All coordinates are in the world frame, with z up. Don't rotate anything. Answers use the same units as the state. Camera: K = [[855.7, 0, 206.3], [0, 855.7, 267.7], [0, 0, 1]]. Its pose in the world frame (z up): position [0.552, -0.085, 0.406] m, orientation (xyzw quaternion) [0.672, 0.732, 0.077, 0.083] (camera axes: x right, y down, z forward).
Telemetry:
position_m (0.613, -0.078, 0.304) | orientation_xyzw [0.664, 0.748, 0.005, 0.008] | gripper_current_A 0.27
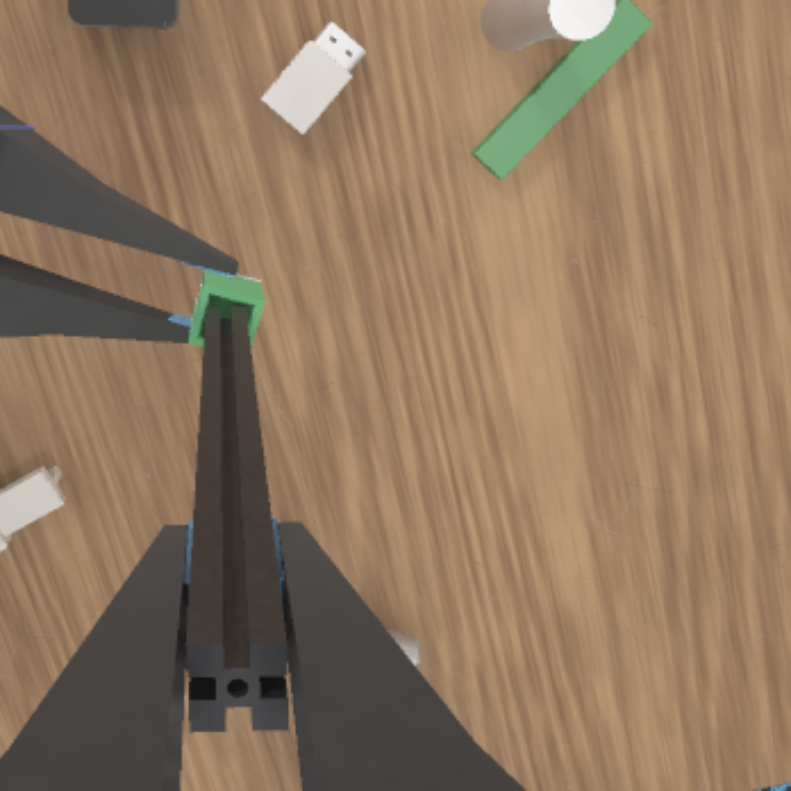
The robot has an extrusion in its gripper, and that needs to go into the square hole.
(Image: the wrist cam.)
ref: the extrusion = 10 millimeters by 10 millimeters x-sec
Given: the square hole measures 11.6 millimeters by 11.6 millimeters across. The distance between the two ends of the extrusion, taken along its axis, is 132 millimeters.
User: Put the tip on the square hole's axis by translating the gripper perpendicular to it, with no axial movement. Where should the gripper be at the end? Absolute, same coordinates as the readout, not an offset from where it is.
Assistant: (0.613, -0.078, 0.304)
